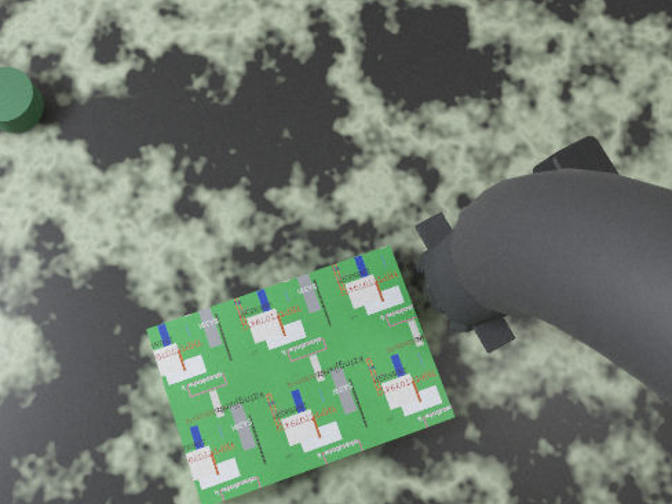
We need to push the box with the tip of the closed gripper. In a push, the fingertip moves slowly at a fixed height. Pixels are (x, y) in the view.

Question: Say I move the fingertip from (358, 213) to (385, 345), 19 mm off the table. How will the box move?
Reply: It slides, and turns clockwise by about 30° (seen from above).
